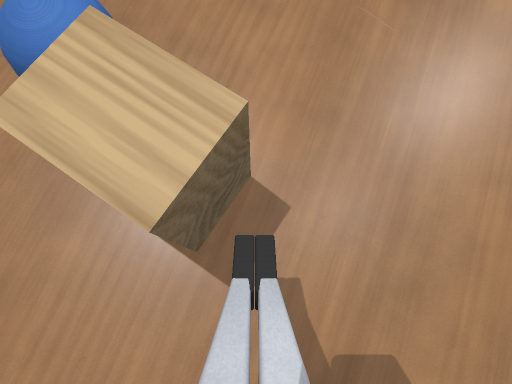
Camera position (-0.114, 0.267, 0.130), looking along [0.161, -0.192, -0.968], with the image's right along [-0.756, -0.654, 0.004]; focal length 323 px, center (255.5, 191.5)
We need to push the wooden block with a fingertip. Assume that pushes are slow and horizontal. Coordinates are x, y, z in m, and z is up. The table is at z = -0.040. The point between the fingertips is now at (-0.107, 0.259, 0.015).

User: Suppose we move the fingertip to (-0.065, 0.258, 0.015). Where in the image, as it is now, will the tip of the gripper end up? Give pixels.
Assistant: (172, 169)

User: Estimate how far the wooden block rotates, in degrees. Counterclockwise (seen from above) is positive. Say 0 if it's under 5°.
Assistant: 0

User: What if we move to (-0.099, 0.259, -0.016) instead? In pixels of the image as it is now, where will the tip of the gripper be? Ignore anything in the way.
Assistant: (241, 239)

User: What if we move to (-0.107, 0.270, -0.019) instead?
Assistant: (237, 271)

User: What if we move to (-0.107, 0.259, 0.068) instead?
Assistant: (254, 219)

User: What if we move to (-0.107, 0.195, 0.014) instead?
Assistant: (361, 121)
